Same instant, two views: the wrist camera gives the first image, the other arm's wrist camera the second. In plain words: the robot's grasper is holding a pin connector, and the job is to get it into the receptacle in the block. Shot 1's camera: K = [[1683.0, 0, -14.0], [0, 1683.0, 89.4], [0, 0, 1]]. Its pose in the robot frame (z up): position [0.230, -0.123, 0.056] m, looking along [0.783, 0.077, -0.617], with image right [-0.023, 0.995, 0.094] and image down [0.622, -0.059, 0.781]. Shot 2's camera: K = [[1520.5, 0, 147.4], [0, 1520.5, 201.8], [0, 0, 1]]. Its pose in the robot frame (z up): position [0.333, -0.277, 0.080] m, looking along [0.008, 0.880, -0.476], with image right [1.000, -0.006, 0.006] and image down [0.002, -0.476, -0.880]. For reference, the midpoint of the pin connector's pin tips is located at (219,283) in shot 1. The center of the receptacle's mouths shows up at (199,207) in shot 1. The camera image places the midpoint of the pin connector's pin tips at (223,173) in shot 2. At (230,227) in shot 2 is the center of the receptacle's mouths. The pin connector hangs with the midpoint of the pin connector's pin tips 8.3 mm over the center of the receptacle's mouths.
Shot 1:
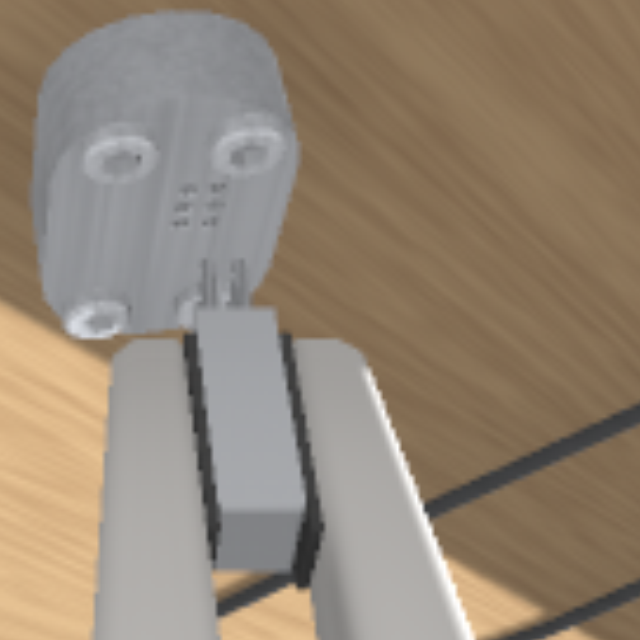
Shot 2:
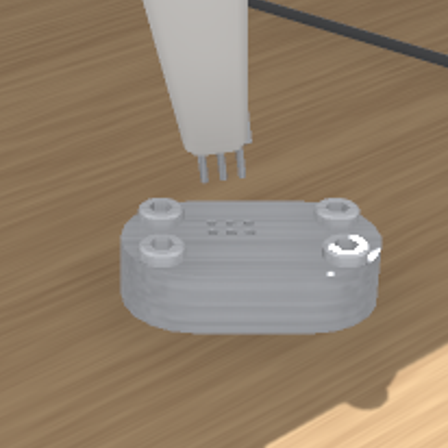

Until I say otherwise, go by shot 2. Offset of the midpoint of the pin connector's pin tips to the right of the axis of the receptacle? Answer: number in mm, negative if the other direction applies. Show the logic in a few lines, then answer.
Tip at (223,173), receptacle at (230,227)
Gap along the axis ≈ 8.3 mm
Pushed straight in, it lands at (221,227)
Its miss has a component of 9.4 px to the left
Scale that way ≈ 7.3 px/mm
Offset = 9.4 / 7.3 = 1.3 mm
Answer: -1.3
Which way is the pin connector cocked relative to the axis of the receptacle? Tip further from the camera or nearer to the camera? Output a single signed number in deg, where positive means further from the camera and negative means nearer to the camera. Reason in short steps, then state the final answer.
Tip at (223,173)
10 mm back along its center line: (214,109)
If it were straight, that would be at (225,106)
The difference has a component of 3.2 px nearer to the camera
At about 3.2 px/mm, that's 3.2 / 3.2 = 1.0 mm
Its back end leans asin(1.0 / 10) = 6° that way, so its tip points further from the camera
Answer: 6
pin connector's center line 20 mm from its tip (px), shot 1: (249,498)
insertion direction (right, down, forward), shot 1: [-0.09, -0.78, 0.62]
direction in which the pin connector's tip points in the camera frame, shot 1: [-0.01, -0.68, 0.73]
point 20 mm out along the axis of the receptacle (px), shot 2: (235,94)
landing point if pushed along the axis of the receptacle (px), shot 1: (202,198)
